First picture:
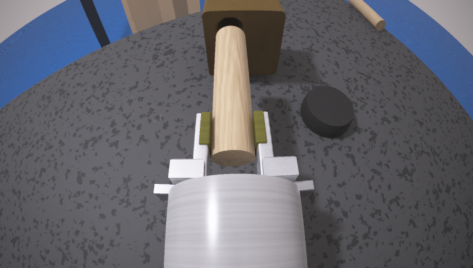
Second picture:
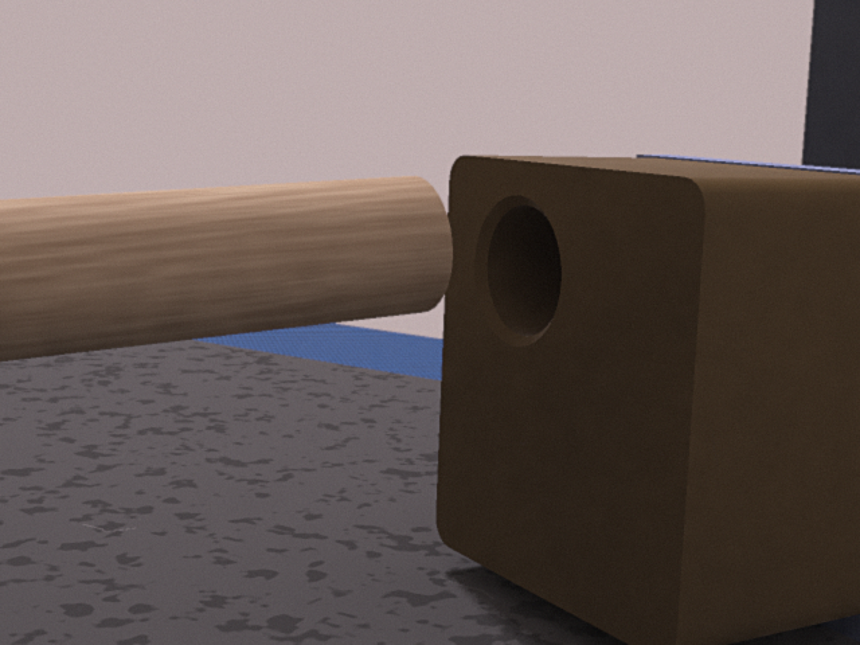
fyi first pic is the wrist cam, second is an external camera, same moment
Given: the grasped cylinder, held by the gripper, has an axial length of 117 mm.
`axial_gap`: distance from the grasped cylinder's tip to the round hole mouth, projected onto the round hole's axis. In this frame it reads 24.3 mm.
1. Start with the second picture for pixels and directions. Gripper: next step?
Swing the grasped cylinder's back end 3.1° toward the top of the picture, pivoting on its tip. Move the grasped cylinder 6.0 mm toward the bottom of the picture and 0.9 mm further from the camera. Then push it straight in.
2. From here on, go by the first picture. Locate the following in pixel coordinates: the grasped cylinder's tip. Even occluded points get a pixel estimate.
(230, 37)
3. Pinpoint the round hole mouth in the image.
(230, 29)
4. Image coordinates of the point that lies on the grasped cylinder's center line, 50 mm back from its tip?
(231, 76)
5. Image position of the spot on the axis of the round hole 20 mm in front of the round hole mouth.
(230, 40)
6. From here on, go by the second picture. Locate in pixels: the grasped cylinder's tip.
(416, 244)
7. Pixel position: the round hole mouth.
(516, 271)
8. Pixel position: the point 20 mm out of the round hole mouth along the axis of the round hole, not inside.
(433, 274)
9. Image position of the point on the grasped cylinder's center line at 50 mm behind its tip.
(175, 265)
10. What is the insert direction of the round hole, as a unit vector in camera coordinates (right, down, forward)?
[0.85, -0.05, 0.53]
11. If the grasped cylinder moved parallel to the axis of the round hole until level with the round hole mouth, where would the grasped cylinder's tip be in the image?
(517, 241)
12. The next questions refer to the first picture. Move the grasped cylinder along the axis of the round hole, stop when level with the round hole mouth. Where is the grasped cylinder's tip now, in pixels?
(230, 24)
